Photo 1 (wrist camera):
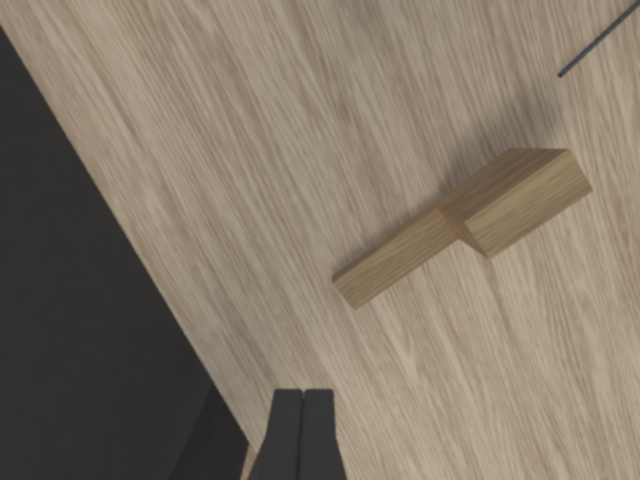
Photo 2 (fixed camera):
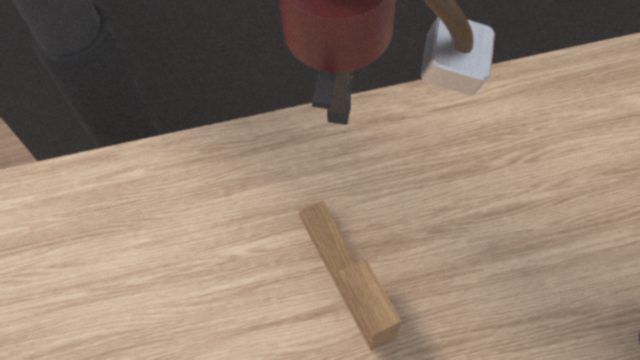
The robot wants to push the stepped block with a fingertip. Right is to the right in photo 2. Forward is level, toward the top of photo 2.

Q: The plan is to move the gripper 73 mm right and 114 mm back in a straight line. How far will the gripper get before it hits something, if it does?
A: All the way
